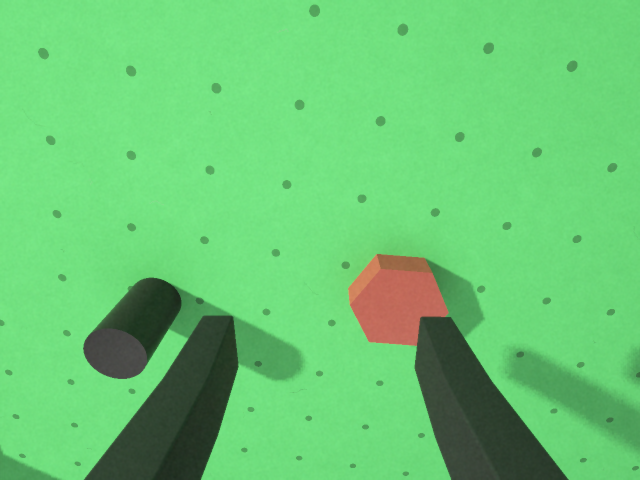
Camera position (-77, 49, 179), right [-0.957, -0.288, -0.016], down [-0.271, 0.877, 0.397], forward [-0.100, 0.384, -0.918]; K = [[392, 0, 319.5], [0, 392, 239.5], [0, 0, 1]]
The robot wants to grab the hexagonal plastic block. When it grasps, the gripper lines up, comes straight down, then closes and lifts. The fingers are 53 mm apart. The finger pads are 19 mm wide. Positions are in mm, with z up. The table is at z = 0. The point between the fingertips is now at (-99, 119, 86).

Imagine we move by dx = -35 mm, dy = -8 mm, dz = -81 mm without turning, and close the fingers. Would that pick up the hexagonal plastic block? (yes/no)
no

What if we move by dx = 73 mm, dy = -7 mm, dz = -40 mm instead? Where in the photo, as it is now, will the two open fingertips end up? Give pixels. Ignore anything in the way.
(66, 207) and (211, 207)
